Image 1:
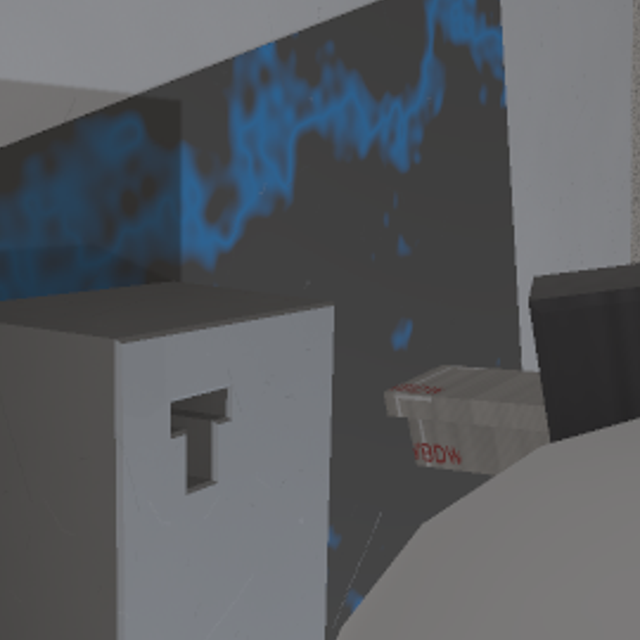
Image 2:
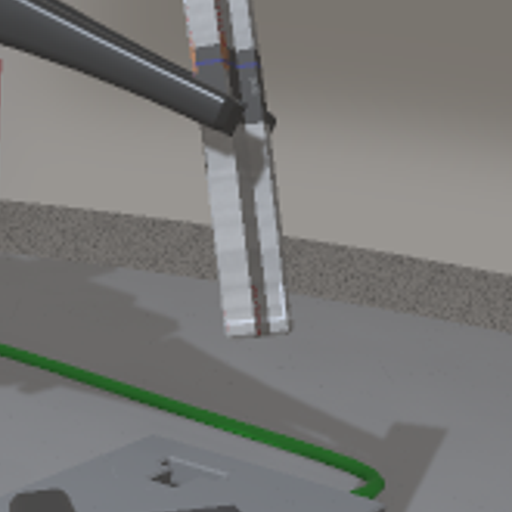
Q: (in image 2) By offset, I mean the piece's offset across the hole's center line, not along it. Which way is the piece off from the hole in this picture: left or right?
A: right
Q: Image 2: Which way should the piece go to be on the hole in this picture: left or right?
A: left
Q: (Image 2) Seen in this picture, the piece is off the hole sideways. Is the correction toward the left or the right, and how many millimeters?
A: Toward the left, 13 mm
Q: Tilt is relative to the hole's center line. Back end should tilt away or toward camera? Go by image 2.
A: toward
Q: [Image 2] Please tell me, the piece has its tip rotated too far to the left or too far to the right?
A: Too far to the right.
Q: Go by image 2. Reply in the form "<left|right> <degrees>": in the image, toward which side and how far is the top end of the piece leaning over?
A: left 12
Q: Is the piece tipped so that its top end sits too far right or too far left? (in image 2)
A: left
